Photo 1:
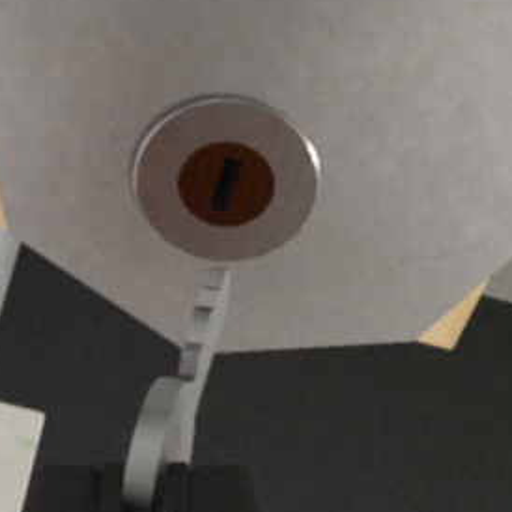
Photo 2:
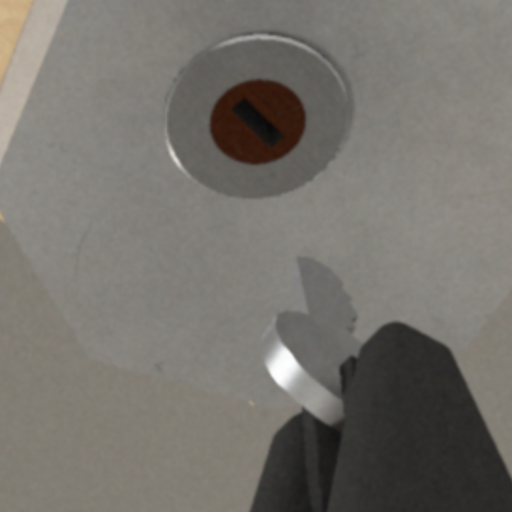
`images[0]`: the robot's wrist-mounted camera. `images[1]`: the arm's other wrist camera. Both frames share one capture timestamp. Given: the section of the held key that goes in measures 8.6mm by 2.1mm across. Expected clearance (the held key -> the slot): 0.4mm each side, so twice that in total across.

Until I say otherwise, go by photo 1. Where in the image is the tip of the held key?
(222, 274)
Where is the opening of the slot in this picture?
(226, 185)
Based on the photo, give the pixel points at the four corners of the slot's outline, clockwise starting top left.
(226, 156), (244, 161), (226, 213), (208, 208)
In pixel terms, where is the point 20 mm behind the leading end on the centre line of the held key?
(184, 393)
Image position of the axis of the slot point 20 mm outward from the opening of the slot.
(221, 256)
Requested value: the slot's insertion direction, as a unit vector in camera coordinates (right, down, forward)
[0.07, -0.60, 0.80]
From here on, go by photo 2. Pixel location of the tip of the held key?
(316, 269)
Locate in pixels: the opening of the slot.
(258, 123)
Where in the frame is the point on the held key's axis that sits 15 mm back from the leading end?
(328, 316)
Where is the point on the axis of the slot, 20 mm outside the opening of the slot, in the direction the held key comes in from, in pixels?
(276, 200)
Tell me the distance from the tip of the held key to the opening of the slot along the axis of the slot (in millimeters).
32.0 mm
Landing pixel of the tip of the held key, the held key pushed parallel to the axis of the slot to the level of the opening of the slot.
(283, 139)
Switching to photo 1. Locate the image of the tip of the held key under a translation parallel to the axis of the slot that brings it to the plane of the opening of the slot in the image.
(229, 155)
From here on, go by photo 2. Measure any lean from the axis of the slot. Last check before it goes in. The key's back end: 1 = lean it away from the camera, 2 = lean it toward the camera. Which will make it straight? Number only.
1
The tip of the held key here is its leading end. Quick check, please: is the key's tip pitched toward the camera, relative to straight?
No
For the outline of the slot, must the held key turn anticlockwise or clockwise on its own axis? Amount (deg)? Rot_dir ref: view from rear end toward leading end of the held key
clockwise, 15°
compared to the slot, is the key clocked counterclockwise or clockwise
counterclockwise
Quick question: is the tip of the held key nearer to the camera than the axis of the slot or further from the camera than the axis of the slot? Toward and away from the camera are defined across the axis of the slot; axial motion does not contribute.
further
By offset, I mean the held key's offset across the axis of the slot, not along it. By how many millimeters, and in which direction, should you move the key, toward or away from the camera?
3.9 mm toward the camera
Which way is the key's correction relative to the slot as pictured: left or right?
Left
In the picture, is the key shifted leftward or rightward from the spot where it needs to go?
It's shifted rightward.
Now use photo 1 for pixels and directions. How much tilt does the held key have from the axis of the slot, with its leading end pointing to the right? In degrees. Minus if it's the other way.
10
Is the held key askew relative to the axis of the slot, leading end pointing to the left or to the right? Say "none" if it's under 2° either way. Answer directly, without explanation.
right
